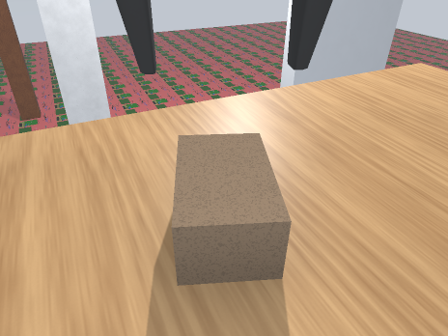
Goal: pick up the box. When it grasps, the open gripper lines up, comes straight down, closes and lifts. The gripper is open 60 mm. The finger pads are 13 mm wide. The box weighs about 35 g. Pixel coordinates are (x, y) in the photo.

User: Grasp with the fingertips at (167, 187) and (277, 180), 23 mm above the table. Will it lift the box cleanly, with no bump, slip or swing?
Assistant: Yes
